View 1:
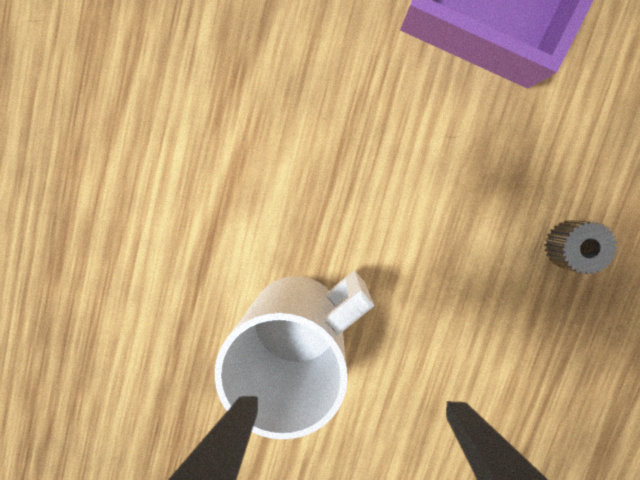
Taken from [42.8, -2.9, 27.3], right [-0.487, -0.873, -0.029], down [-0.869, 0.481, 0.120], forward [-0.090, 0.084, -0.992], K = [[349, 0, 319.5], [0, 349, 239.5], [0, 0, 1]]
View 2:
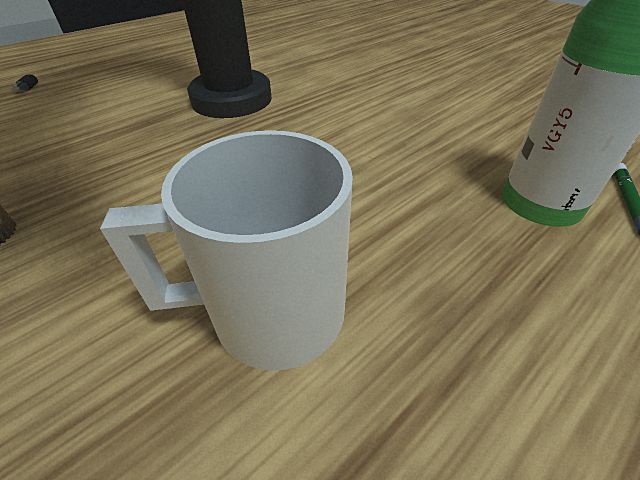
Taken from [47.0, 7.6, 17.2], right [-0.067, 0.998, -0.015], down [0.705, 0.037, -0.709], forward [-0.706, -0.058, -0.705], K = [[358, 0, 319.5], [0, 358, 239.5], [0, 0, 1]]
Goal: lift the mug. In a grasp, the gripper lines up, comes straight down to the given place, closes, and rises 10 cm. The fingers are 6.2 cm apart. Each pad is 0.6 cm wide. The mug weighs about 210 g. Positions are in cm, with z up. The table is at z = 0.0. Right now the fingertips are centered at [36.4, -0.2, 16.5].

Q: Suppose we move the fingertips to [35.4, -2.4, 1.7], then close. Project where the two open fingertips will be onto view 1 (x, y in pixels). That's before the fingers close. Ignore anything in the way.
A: [330, 286] and [413, 287]

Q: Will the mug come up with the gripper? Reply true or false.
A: false

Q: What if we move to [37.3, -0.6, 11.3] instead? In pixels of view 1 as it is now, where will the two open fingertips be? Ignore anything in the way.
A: [279, 321] and [409, 323]

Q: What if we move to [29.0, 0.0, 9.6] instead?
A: [348, 443] and [462, 447]

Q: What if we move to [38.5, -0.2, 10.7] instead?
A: [261, 300] and [388, 303]

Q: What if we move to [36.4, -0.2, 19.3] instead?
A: [235, 466] and [482, 474]
